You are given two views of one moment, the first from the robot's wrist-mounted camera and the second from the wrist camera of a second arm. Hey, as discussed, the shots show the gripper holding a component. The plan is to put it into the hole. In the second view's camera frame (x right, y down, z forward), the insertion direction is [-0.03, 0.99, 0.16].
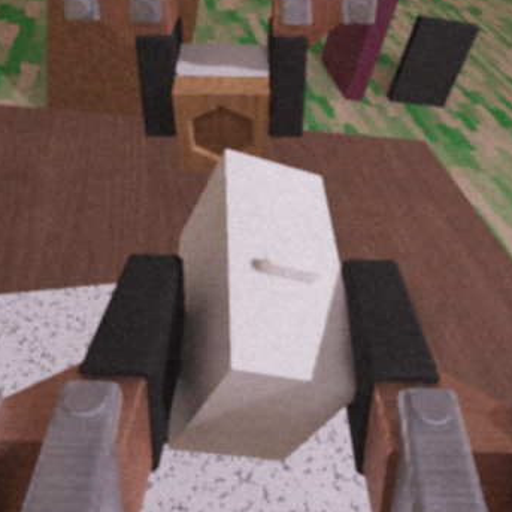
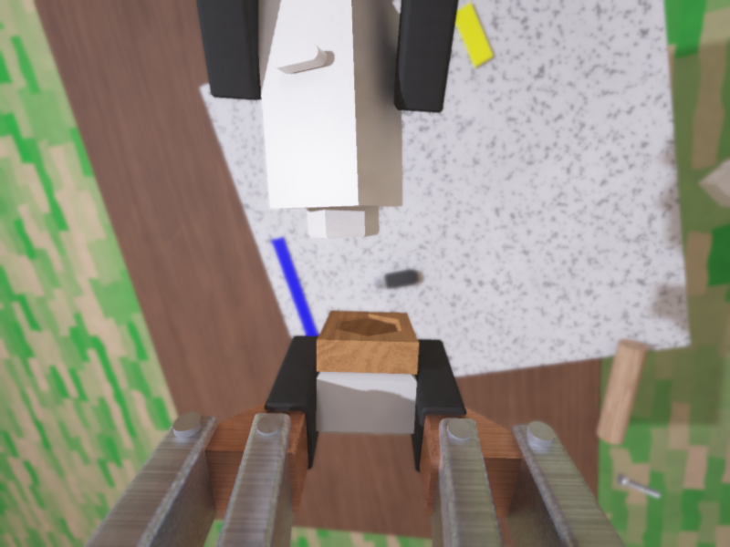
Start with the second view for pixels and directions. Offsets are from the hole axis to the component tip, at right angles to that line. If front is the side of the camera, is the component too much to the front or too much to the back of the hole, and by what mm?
Too much to the front, 5.0 mm.
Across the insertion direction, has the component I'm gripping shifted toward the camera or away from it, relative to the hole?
It has shifted toward the camera.
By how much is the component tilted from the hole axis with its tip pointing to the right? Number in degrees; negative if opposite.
3
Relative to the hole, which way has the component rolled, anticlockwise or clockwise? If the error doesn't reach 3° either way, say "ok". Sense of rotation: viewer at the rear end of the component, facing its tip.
Clockwise
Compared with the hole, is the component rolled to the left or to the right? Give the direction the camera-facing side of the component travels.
Left
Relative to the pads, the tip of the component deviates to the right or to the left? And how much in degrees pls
5° right
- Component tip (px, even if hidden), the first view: [246, 185]
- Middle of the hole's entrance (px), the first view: [222, 135]
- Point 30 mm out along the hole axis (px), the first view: [216, 227]
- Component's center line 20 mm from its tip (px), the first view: [251, 260]
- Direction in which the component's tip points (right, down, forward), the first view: [-0.08, -0.67, 0.74]
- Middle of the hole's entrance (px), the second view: [368, 323]
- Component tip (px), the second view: [344, 235]
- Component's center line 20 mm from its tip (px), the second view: [340, 146]
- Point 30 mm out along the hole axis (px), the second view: [372, 206]
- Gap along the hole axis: 22.8 mm
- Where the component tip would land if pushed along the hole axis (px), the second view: [342, 329]
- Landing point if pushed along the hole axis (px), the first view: [247, 119]
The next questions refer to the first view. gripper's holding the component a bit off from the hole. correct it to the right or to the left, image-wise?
to the left
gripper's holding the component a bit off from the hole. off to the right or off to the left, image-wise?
to the right
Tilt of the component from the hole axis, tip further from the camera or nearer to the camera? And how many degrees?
1° further
